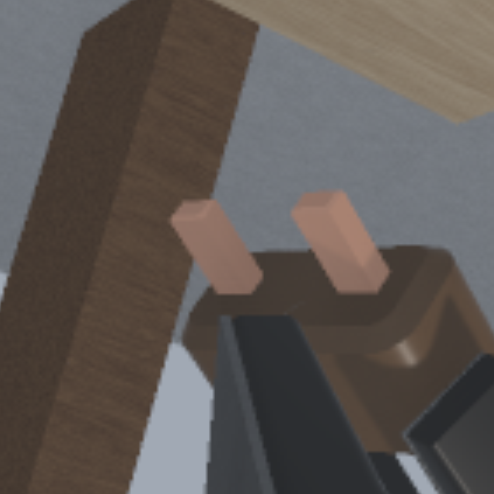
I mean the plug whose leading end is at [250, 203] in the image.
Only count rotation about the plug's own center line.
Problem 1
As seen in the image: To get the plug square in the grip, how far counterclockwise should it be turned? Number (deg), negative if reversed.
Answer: -19
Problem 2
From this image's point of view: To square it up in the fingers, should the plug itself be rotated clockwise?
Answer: yes
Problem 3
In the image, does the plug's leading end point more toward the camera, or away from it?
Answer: toward
